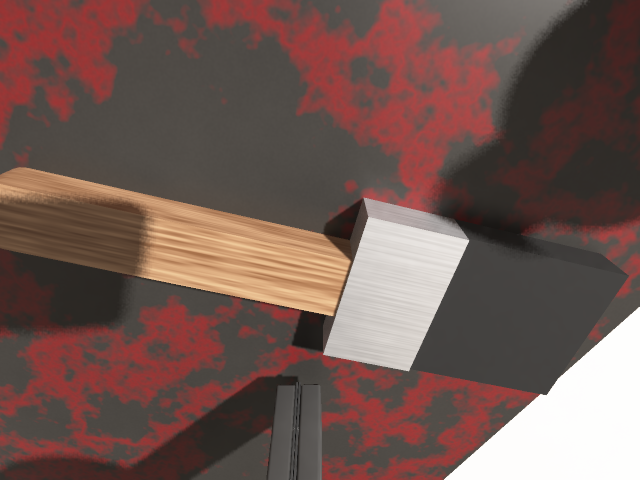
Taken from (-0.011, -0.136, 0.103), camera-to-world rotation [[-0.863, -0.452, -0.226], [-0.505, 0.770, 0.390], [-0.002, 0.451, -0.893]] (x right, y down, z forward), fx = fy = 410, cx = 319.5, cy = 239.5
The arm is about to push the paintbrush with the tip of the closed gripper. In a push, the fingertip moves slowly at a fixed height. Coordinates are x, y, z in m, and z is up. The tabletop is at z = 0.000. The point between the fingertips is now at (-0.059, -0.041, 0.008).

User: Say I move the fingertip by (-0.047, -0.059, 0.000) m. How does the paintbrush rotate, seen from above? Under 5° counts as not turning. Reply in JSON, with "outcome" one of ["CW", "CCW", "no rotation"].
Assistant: {"outcome": "CCW"}
